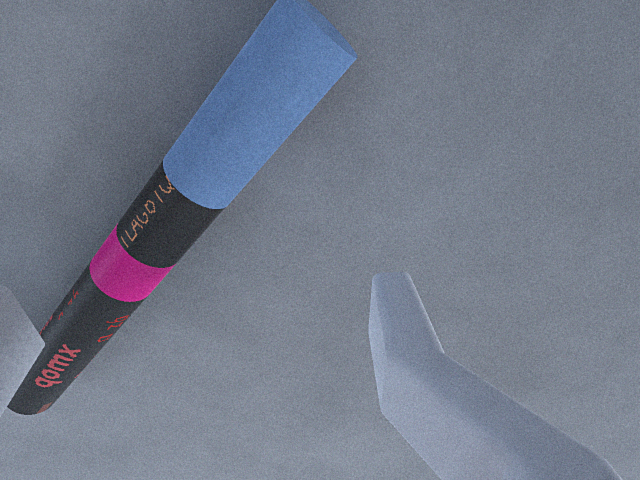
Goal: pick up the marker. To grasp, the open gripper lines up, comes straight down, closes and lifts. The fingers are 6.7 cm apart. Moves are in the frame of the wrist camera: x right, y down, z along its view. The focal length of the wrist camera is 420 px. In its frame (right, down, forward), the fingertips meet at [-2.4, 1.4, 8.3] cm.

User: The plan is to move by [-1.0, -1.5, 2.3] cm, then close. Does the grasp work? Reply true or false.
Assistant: true

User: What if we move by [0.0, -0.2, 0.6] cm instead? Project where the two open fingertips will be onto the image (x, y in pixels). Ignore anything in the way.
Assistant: [47, 303] and [366, 292]
